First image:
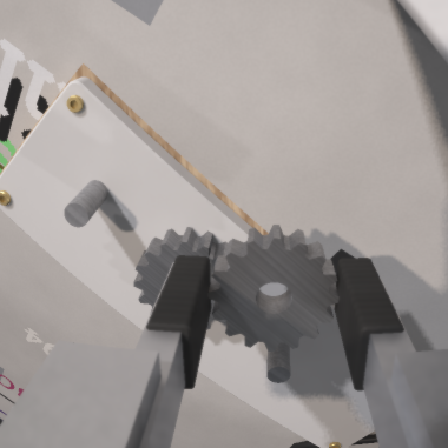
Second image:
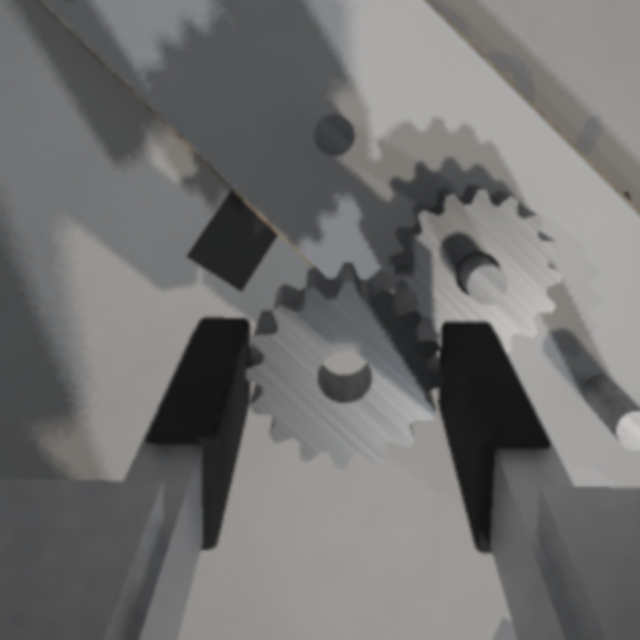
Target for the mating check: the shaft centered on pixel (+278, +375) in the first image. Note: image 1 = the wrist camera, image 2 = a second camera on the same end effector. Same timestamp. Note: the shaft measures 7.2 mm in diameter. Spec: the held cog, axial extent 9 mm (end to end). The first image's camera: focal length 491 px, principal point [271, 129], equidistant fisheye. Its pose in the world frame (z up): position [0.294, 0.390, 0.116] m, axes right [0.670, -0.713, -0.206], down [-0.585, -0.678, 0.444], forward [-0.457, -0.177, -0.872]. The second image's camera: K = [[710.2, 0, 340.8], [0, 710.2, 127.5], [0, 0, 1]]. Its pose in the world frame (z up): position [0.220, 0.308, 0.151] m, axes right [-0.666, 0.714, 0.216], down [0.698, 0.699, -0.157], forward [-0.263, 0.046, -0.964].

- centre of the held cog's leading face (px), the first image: [273, 281]
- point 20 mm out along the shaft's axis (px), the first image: [278, 423]
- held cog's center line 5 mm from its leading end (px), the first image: [273, 290]
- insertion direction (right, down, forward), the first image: [0.01, -0.27, 0.96]
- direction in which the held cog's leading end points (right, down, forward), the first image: [0.00, -0.15, 0.99]
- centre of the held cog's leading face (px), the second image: [344, 350]
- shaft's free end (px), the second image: [334, 135]
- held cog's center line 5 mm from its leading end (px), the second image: [344, 364]
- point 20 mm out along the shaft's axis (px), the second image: [336, 142]
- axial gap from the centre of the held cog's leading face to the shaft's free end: 3 mm
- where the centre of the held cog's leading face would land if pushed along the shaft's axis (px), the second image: [343, 344]
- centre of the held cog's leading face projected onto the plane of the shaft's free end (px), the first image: [273, 275]
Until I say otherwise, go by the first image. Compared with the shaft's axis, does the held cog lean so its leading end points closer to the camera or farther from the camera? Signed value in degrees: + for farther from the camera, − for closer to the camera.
7
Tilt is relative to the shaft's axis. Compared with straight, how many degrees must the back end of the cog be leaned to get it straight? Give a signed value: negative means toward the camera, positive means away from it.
+7°
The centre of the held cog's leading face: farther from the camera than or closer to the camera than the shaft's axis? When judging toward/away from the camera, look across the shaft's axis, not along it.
closer
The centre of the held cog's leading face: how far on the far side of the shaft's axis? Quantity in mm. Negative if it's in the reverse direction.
-37
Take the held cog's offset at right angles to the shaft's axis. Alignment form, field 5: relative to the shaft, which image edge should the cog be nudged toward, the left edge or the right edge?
Right edge
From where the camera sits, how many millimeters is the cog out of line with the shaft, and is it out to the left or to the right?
2 mm, to the left
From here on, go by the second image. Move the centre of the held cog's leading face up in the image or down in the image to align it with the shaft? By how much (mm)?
up, 37 mm
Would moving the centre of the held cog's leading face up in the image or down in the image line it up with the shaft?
up
